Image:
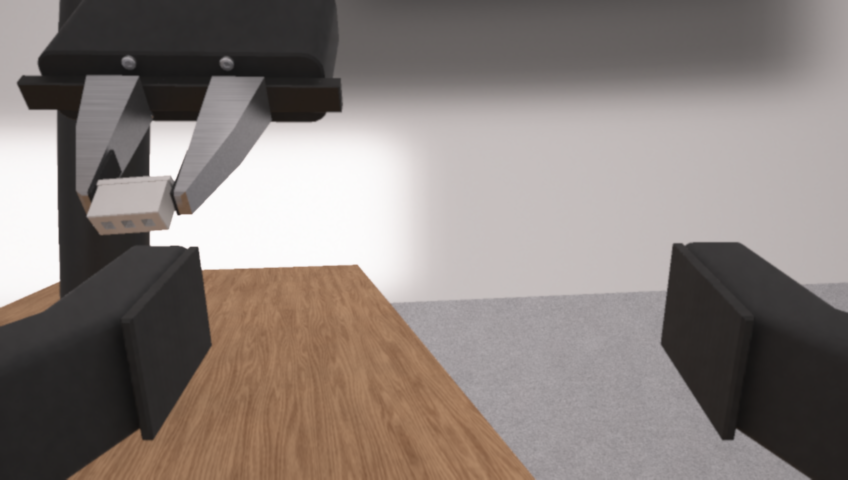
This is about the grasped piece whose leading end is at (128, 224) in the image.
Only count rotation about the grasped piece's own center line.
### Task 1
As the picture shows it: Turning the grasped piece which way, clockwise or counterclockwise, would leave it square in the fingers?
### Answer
Clockwise

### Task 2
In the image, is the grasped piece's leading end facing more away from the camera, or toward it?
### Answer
Toward

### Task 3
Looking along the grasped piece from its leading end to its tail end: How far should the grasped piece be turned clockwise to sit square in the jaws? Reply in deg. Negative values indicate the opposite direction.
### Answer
6

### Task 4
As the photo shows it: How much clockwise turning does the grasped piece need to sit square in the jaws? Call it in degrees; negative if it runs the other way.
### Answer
6

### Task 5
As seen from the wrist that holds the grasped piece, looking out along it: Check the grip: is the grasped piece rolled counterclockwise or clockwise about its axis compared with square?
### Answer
Clockwise
